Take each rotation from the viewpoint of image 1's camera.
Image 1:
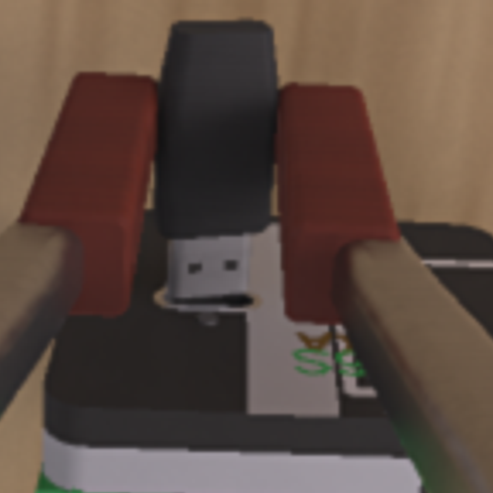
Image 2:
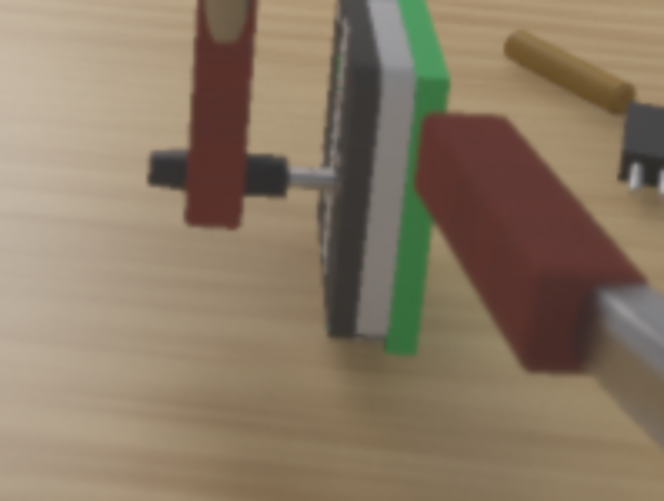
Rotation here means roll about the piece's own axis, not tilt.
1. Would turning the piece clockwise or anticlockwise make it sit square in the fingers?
clockwise
